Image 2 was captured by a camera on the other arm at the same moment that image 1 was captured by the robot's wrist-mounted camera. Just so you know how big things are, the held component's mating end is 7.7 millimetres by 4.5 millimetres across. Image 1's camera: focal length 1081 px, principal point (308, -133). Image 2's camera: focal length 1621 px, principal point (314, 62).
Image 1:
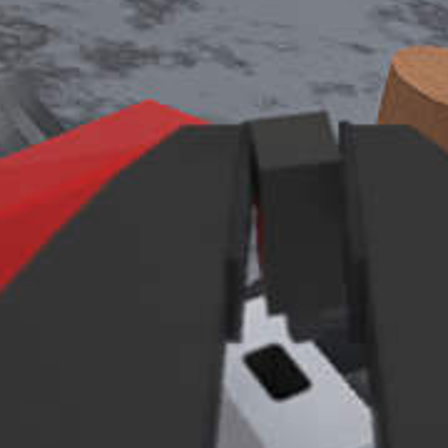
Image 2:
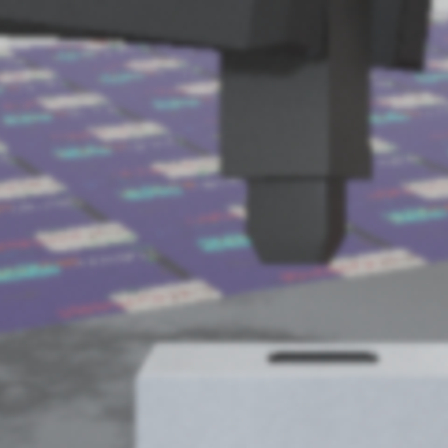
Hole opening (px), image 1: (276, 371)
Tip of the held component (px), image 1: (301, 327)
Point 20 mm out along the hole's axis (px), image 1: (287, 241)
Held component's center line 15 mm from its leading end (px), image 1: (298, 231)
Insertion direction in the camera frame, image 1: [-0.08, 0.95, 0.30]
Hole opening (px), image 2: (323, 357)
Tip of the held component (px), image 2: (296, 265)
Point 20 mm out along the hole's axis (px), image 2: (323, 120)
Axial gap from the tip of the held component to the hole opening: 8 mm
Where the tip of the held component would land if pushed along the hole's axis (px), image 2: (296, 361)
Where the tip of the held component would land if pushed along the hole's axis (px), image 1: (297, 378)

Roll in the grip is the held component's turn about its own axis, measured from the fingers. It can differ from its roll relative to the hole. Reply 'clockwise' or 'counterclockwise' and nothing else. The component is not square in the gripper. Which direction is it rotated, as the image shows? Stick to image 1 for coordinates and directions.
counterclockwise

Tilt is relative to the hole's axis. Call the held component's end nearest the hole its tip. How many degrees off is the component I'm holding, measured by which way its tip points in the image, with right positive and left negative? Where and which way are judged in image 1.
5.8°

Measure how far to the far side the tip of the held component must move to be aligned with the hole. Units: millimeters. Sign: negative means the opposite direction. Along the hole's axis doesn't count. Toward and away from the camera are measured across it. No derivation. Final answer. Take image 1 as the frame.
1

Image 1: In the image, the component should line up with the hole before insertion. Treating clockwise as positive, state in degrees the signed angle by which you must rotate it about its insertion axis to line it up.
-23.5°

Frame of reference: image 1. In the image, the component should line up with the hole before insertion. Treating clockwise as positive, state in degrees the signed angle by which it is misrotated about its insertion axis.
+23.5°

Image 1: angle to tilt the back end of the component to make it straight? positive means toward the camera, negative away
-4.1°

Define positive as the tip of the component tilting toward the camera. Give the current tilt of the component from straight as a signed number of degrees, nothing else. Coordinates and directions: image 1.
-4.1
